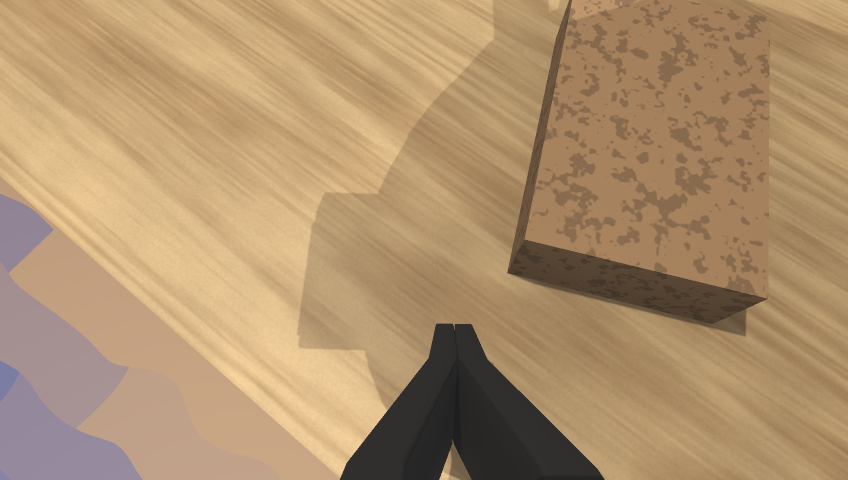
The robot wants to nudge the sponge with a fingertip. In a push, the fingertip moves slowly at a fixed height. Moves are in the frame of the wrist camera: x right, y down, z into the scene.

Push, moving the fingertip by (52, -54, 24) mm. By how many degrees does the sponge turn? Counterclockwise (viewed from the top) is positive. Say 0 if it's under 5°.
0

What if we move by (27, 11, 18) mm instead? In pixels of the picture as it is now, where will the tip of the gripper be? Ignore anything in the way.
(542, 389)
